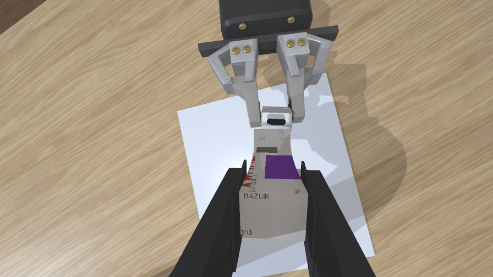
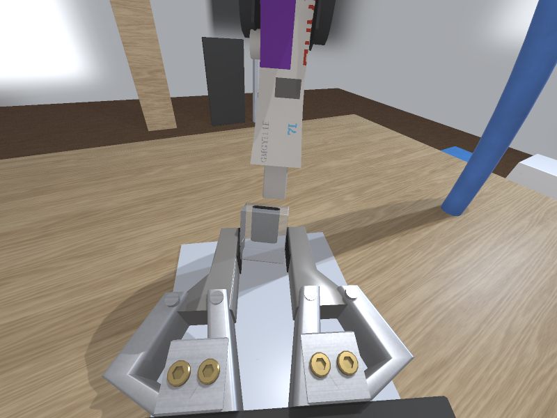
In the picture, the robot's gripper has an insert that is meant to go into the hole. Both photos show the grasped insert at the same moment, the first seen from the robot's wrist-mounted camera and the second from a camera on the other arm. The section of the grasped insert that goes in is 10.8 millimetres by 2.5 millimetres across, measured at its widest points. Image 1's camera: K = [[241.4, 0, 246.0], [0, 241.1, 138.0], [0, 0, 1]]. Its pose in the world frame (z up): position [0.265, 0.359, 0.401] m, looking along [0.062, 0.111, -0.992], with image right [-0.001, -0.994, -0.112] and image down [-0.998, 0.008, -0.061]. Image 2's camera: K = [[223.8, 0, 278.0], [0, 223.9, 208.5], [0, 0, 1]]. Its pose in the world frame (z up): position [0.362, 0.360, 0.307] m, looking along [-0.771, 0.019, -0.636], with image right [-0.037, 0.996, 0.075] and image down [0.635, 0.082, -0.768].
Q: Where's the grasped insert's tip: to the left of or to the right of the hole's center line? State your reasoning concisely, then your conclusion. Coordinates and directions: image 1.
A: Leading end at (271, 134), hole at (276, 121)
Gap along the axis ≈ 2.4 mm
Pushed straight in, it lands at (271, 133)
Its miss has a component of 4.1 px left
Scale that way ≈ 1.54 px/mm
Offset = 4.1 / 1.54 = 2.7 mm
So: left
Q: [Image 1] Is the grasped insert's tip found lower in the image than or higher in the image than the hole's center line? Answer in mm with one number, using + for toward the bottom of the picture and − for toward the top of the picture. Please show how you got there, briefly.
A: Leading end at (271, 134), hole at (276, 121)
Gap along the axis ≈ 2.4 mm
Pushed straight in, it lands at (271, 133)
Its miss has a component of 12.1 px toward the bottom of the picture
Scale that way ≈ 1.48 px/mm
Offset = 12.1 / 1.48 = 8.2 mm
So: 8.2
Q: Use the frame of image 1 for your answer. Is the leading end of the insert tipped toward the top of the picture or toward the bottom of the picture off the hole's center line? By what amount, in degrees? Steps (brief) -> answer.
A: Leading end at (271, 134)
50 mm back along its center line: (272, 168)
If it were straight, that would be at (271, 166)
The difference has a component of 1.9 px toward the bottom of the picture
At about 2.02 px/mm, that's 1.9 / 2.02 = 0.9 mm
Its rear end leans asin(0.9 / 50) = 1° that way, so its leading end points toward the top of the picture
So: up, 1°
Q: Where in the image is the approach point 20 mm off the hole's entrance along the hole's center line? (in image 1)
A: (276, 130)
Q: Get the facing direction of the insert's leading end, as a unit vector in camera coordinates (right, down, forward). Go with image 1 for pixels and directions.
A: [0.10, -0.32, 0.94]
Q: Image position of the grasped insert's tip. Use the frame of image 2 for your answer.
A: (273, 198)
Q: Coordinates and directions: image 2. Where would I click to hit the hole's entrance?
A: (266, 207)
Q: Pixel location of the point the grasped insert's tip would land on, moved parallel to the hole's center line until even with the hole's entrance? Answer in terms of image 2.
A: (273, 203)
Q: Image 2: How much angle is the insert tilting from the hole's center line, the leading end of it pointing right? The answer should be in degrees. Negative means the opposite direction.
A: 0
